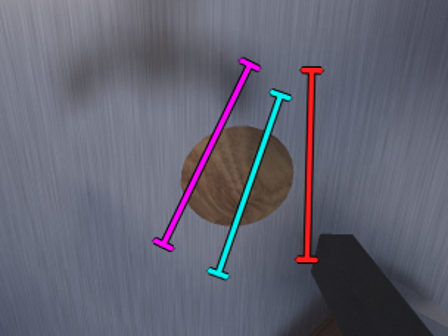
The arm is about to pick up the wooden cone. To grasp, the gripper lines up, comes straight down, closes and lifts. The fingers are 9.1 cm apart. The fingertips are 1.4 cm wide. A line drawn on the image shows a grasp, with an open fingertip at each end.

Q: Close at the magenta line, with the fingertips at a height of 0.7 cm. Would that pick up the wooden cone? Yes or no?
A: No
